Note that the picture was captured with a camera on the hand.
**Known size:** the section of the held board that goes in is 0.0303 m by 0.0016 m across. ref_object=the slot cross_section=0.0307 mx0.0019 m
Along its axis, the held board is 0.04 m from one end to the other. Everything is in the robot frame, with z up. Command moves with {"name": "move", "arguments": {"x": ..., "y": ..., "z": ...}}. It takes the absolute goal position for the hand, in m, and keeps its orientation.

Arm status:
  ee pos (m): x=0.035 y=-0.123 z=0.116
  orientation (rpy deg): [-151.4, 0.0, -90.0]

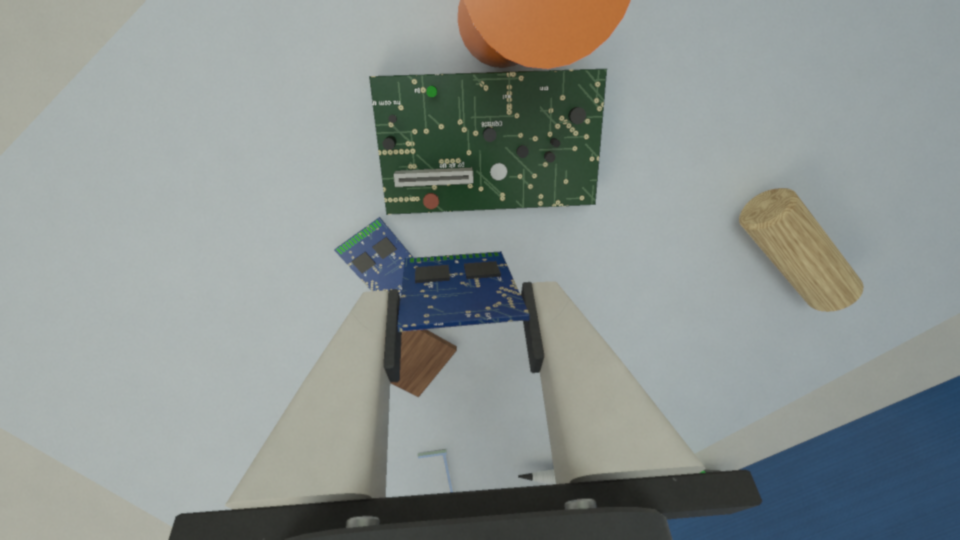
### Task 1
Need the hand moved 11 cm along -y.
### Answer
{"name": "move", "arguments": {"x": 0.035, "y": -0.233, "z": 0.116}}
